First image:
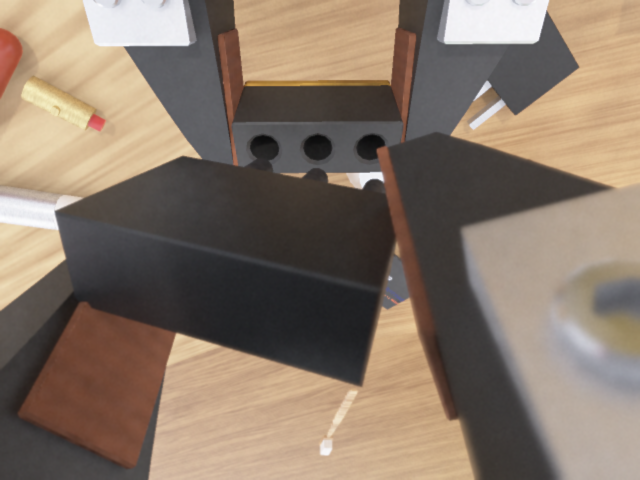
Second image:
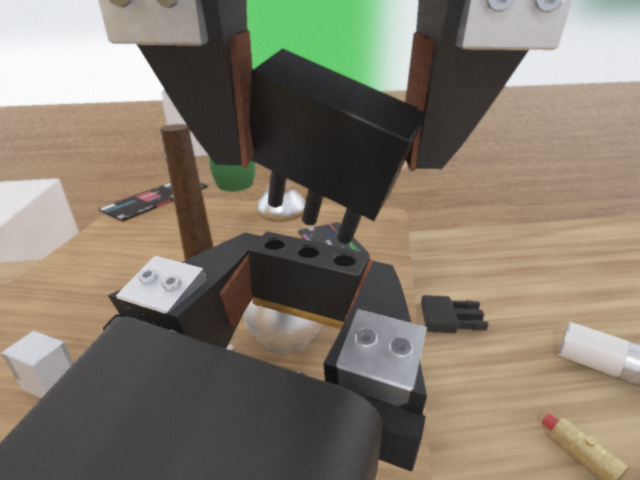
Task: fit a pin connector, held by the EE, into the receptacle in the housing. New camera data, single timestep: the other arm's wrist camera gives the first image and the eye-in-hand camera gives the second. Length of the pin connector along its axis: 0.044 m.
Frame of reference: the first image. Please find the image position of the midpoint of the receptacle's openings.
(317, 149)
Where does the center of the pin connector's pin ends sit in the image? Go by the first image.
(317, 179)
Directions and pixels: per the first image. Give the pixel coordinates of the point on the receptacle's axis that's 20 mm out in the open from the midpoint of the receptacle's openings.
(318, 206)
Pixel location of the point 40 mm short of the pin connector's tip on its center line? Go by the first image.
(220, 281)
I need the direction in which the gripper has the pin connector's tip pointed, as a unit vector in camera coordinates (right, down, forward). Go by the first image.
[0.28, -0.43, 0.86]
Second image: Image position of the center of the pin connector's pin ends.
(309, 219)
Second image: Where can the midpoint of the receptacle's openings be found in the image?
(308, 250)
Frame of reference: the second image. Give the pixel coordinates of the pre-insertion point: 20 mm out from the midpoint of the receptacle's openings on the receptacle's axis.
(308, 192)
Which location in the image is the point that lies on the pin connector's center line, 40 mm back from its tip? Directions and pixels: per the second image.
(337, 104)
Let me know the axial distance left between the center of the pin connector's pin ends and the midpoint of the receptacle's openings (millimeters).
11 mm
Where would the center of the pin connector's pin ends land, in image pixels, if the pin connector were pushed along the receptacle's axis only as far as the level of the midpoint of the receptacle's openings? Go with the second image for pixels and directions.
(309, 250)
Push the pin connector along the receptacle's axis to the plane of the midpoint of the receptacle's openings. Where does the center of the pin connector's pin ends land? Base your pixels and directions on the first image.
(317, 150)
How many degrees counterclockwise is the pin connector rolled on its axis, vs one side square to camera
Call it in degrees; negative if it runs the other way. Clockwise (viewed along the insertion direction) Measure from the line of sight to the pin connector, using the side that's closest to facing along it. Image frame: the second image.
-17
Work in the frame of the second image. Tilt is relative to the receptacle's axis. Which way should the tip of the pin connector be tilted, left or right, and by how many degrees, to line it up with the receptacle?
Right, 9 degrees
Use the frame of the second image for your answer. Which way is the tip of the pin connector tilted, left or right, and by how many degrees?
Left, 9 degrees
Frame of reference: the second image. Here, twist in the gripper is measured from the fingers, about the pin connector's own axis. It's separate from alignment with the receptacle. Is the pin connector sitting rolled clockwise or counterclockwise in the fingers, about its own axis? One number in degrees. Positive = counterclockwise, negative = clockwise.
-25
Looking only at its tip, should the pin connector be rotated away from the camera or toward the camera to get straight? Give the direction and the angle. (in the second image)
Toward the camera, 22°
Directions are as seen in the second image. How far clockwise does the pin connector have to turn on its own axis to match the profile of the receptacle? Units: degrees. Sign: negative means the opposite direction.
-3
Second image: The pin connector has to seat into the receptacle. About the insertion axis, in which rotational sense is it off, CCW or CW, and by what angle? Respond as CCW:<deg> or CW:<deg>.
CW:3
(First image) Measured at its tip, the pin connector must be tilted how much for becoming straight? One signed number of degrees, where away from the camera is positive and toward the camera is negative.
-17°
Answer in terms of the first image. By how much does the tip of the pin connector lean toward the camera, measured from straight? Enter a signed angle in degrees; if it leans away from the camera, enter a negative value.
-17°
